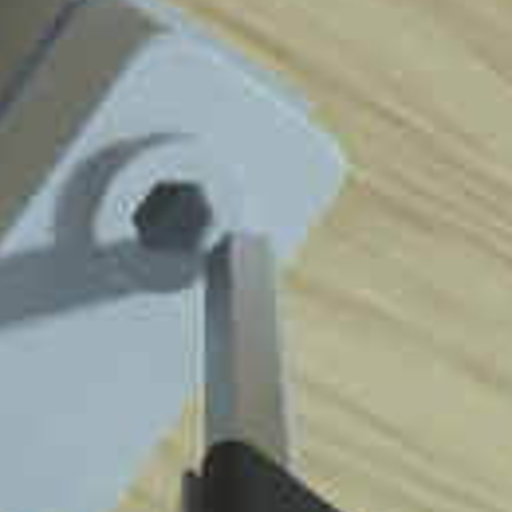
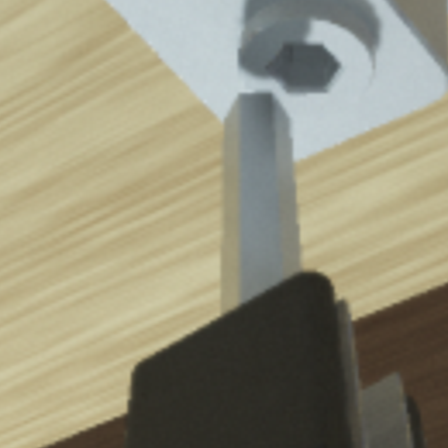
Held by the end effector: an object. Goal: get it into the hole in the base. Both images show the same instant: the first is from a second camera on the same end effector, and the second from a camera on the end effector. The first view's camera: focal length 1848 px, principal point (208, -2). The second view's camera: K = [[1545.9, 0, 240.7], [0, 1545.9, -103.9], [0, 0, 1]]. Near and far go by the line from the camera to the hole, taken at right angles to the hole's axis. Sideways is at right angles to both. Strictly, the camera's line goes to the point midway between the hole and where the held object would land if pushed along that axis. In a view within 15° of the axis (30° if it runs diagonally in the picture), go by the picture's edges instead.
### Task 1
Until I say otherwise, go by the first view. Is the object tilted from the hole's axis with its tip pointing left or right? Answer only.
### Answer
right
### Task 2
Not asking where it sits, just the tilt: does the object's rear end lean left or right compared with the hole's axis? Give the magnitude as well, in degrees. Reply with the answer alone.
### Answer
left, 17 deg
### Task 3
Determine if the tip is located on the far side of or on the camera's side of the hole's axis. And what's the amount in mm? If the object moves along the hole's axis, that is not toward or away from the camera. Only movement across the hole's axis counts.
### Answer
far side, 9 mm
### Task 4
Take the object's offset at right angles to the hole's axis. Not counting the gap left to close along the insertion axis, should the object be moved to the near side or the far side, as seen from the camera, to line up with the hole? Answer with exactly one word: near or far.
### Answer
near
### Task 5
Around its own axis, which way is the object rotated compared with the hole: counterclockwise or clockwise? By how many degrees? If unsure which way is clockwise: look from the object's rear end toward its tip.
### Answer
clockwise, 2 deg
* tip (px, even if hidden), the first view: (243, 261)
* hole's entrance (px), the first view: (172, 219)
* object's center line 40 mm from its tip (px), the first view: (251, 427)
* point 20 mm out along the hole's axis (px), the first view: (232, 281)
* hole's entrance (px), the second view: (305, 68)
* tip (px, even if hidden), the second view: (256, 117)
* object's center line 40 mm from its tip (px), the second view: (261, 257)
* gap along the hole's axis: 5 mm
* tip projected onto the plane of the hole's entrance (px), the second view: (258, 94)
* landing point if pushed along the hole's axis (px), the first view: (229, 247)
